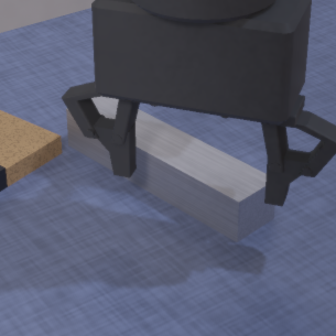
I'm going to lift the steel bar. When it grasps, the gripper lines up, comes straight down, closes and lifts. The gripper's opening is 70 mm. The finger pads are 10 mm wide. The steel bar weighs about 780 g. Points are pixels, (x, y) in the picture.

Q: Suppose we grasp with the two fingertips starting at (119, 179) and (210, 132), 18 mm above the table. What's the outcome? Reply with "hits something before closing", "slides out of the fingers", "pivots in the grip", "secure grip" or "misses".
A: secure grip
